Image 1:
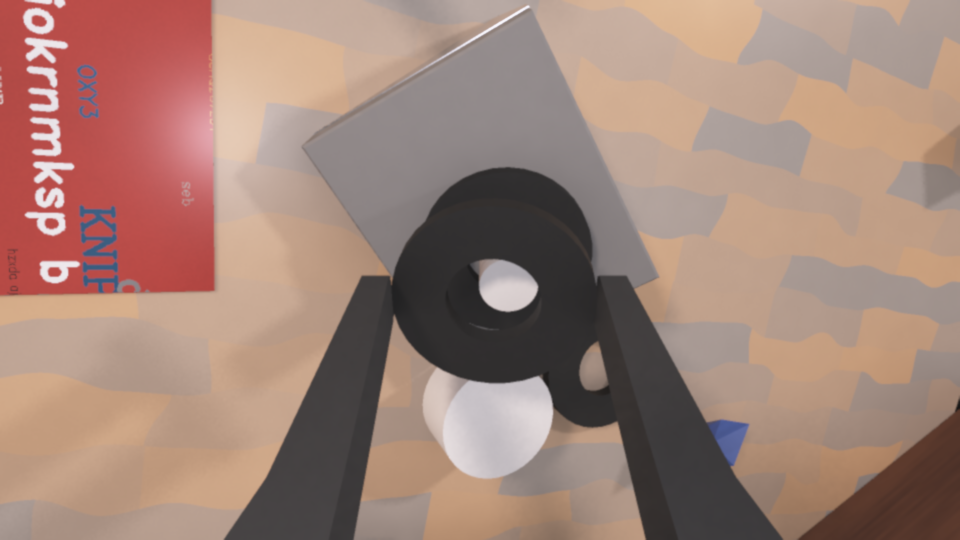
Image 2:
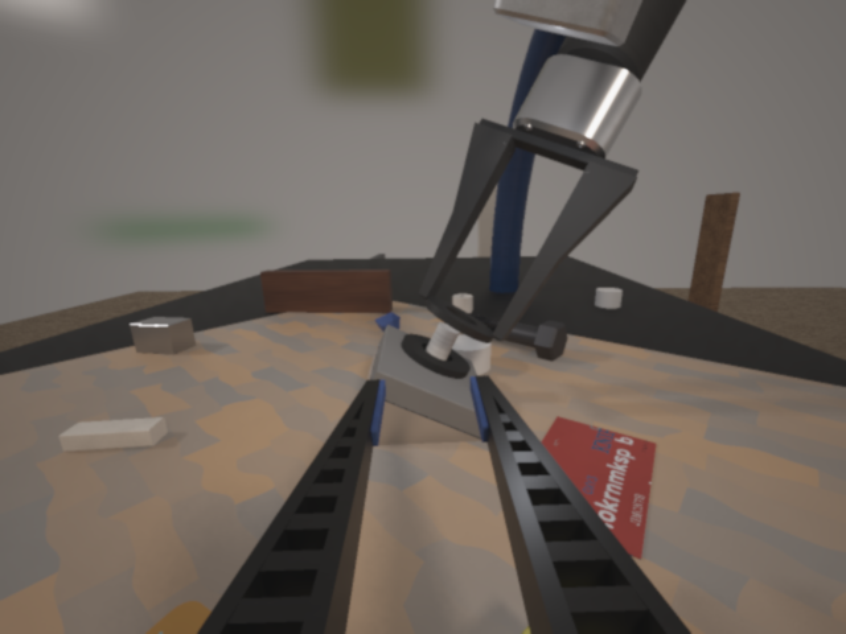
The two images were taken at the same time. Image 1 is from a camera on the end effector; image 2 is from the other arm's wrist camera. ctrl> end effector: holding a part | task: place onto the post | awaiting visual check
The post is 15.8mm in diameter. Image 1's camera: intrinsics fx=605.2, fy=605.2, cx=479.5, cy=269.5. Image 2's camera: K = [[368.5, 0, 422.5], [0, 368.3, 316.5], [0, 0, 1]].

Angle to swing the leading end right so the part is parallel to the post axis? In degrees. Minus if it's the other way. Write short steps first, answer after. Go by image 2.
Leading end at (457, 322)
10 mm back along its center line: (465, 309)
If it were straight, that would be at (464, 309)
The difference has a component of 1.1 px right
At about 1.51 px/mm, that's 1.1 / 1.51 = 0.7 mm
Its tail end leans asin(0.7 / 10) = 4° that way, so its leading end points left
Answer: 4
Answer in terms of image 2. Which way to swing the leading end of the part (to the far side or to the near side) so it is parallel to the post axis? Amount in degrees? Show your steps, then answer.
If it were straight, the part would be seen about 78° from end-on
It's seen about 80° from end-on
Its tail end leans 80 - 78 = 2° to the far side, so its leading end points to the near side
Answer: 2 degrees to the far side
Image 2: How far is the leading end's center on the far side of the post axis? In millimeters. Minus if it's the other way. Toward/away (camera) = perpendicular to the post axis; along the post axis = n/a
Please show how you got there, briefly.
Image 2: leading end at (457, 322), post at (449, 328)
Image 1: leading end at (494, 291), post at (508, 285)
Let g be the gap along the axis, d the offset away from image 2's camera, and s the offset to the right in image 2
s ≈ 3.4 mm
In image 2 it looks 5.9 mm out along the axis: 0.97 g + 0.22 d = 5.9
In image 1 it looks 1.0 mm out along the axis: 0.46 g + 0.87 d + 0.16 s = 1.0
Solving: g = 6.8 mm, d = -3.1 mm
Answer: -3.1
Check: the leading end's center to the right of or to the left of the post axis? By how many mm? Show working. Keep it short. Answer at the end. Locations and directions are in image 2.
Leading end at (457, 322), post at (449, 328)
Gap along the axis ≈ 6.8 mm
Pushed straight on, it lands at (453, 331)
Its miss has a component of 5.0 px right
Scale that way ≈ 1.47 px/mm
Offset = 5.0 / 1.47 = 3.4 mm
Answer: 3.4 mm right
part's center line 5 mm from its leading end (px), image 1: (493, 301)
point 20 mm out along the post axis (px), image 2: (462, 302)
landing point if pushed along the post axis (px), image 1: (493, 279)
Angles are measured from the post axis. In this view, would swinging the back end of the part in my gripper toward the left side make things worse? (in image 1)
Yes
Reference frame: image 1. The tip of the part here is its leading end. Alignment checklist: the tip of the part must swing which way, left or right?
left
